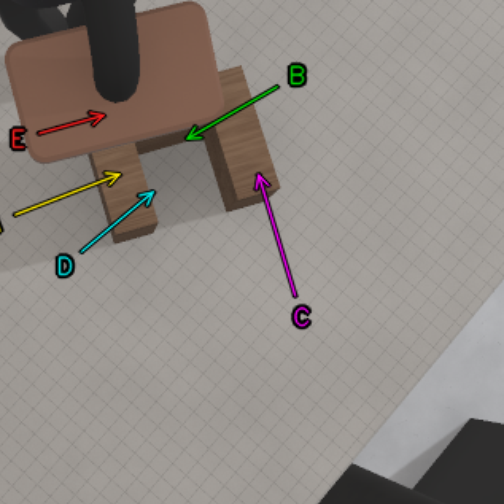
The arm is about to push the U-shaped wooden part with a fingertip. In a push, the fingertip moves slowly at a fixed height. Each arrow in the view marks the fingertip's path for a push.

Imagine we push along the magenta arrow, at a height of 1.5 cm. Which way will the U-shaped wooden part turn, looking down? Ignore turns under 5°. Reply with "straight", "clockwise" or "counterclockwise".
counterclockwise

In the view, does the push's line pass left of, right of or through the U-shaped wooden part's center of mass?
Right of it

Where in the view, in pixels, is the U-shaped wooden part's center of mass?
(172, 148)

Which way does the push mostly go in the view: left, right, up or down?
up

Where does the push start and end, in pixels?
From (295, 296) to (258, 175)
